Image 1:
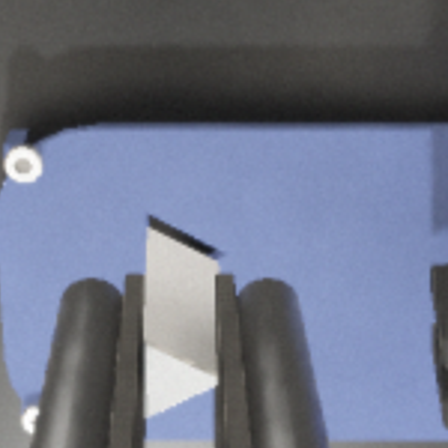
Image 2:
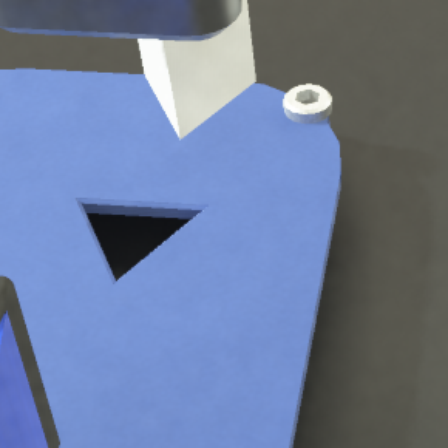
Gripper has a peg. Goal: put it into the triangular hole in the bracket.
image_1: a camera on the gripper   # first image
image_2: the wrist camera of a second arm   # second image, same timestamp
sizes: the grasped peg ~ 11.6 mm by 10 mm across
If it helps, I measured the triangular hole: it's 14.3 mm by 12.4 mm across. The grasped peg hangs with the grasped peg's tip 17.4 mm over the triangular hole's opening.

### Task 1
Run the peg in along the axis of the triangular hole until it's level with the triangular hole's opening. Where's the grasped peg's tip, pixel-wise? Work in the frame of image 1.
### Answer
(172, 202)

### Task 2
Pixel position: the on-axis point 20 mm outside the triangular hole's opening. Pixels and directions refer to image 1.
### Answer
(172, 327)

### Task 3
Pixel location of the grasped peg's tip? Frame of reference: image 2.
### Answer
(194, 101)

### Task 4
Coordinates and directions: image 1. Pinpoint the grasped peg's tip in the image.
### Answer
(171, 260)

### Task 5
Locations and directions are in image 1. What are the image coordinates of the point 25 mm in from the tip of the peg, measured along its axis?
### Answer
(171, 375)

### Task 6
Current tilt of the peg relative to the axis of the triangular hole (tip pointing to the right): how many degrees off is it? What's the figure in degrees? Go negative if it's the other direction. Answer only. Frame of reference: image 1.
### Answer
-0.5

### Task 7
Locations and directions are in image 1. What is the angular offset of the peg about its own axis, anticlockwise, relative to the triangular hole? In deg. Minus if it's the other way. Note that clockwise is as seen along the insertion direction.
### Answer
0.0

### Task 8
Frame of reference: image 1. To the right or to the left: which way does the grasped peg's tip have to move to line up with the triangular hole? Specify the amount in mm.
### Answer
Right, 0.3 mm

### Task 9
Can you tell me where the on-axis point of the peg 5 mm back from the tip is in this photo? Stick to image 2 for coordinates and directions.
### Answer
(187, 58)

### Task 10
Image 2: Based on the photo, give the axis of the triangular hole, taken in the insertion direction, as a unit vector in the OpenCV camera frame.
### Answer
[0.01, 0.63, 0.77]

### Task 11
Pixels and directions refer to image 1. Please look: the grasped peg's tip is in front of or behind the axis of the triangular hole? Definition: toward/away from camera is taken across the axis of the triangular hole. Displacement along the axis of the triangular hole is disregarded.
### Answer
In front

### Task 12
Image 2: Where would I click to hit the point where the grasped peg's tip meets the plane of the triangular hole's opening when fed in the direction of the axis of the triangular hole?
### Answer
(215, 231)

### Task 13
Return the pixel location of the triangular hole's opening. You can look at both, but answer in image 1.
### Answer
(173, 253)

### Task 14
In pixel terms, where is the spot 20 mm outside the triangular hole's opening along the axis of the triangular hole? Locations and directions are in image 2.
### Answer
(98, 76)

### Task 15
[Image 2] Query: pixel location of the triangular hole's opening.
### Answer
(132, 227)

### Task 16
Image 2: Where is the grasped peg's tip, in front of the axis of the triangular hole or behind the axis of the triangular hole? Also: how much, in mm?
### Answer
In front, 2.9 mm

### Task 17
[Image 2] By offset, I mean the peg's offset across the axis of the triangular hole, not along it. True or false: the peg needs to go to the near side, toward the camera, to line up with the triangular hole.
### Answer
False
